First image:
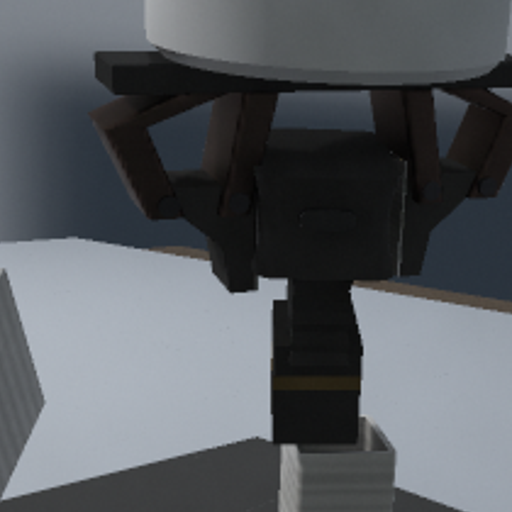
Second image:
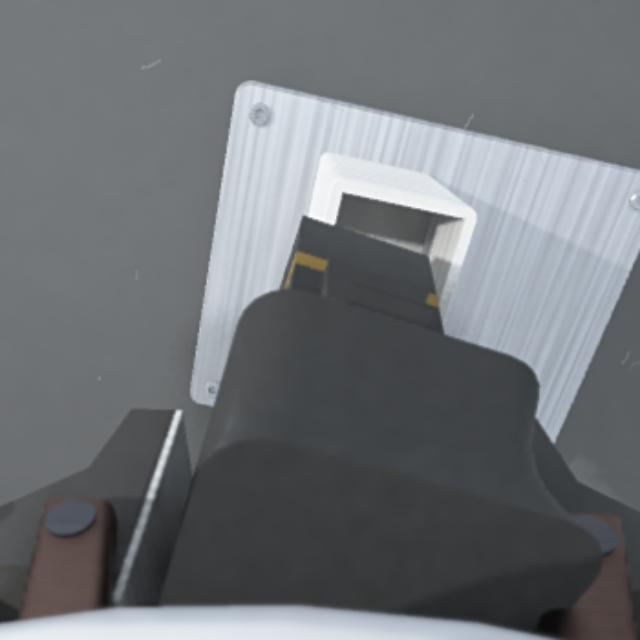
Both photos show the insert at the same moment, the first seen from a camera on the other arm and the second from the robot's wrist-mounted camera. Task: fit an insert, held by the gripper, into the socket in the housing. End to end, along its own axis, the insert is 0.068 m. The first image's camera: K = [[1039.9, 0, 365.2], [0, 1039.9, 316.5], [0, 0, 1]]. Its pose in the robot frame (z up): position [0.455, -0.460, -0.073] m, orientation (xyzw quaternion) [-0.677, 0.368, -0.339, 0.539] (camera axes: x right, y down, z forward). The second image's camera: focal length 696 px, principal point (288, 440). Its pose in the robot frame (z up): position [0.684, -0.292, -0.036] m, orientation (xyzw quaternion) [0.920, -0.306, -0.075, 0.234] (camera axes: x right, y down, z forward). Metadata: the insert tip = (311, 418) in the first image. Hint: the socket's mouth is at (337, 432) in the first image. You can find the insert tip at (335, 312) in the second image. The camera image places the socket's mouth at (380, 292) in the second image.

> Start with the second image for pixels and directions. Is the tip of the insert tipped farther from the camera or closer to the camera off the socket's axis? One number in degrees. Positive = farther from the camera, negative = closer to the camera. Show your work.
Tip at (335, 312)
50 mm back along its center line: (325, 528)
If it were straight, that would be at (367, 464)
The difference has a component of 53.8 px farther from the camera
At about 7.93 px/mm, that's 53.8 / 7.93 = 6.8 mm
Its back end leans asin(6.8 / 50) = 8° that way, so its tip points closer to the camera
So: -8
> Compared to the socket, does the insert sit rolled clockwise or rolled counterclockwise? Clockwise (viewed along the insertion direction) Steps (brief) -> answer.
Across its tip, its midline runs from (279, 295) to (389, 329)
Matched to the socket, that would run from (278, 299) to (391, 324)
So it's rolled about 5° clockwise
So: Clockwise
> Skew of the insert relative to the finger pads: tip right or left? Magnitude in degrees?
0 degrees
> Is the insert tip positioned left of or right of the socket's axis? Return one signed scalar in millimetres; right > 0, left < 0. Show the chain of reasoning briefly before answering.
Tip at (335, 312), socket at (380, 292)
Gap along the axis ≈ 4.9 mm
Pushed straight in, it lands at (333, 303)
Its miss has a component of 48.2 px left
Scale that way ≈ 5.89 px/mm
Offset = 48.2 / 5.89 = 8.2 mm
So: -8.2
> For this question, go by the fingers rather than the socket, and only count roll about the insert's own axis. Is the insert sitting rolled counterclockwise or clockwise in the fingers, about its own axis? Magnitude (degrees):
18 degrees clockwise
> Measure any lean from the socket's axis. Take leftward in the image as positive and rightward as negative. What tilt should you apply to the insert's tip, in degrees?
8°
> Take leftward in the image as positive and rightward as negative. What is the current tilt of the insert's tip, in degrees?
-8°
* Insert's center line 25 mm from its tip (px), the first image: (315, 326)
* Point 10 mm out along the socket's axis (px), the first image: (339, 395)
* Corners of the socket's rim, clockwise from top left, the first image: (289, 416), (365, 416), (389, 451), (305, 451)
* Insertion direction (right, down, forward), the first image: [-0.06, 0.98, 0.19]
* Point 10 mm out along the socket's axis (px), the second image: (388, 311)
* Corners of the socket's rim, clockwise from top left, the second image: (342, 192), (465, 218), (414, 381), (303, 360)
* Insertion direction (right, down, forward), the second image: [-0.01, -0.48, 0.88]
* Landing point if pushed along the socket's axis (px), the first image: (310, 437)
